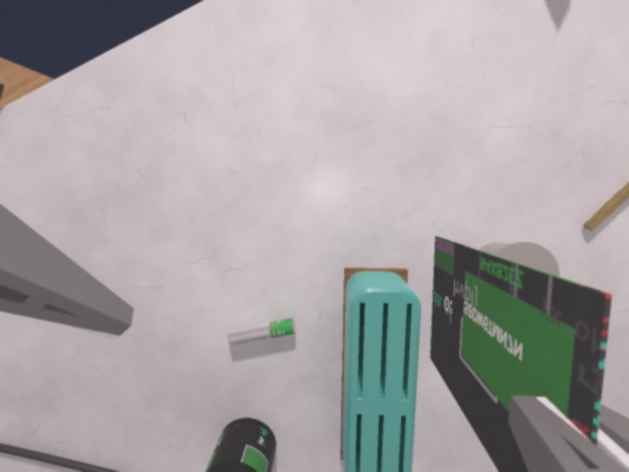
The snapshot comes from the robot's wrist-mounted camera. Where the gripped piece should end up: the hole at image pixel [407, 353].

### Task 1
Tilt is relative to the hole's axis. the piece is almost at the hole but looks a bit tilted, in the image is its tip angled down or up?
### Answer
its tip is angled down.
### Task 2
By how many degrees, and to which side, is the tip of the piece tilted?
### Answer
2° to the right
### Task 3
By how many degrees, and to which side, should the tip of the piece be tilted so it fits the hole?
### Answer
2° to the left
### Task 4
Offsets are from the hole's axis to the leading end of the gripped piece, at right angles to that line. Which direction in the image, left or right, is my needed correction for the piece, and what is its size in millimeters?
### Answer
Left, 2.0 mm
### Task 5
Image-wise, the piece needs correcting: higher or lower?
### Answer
Lower
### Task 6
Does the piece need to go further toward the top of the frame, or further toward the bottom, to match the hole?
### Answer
Further toward the bottom
